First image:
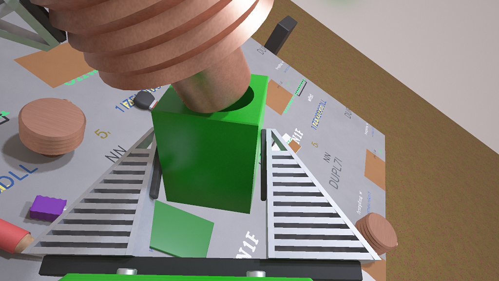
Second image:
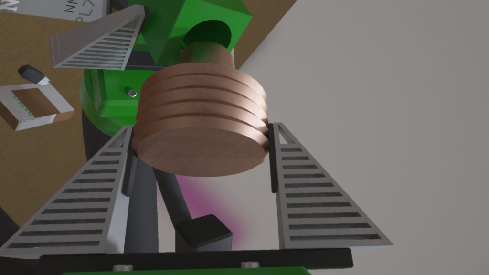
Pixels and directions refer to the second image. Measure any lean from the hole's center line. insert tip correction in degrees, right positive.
-24.2
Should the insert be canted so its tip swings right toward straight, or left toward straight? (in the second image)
Left
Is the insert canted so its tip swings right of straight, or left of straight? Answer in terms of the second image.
Right
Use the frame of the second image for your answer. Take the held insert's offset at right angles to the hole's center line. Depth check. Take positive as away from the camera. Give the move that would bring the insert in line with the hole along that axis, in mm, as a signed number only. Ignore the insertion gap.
-4
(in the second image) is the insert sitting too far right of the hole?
no
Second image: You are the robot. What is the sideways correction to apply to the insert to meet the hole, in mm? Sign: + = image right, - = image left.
+4 mm
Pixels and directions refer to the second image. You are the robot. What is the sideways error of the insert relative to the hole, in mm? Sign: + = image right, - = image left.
-4 mm
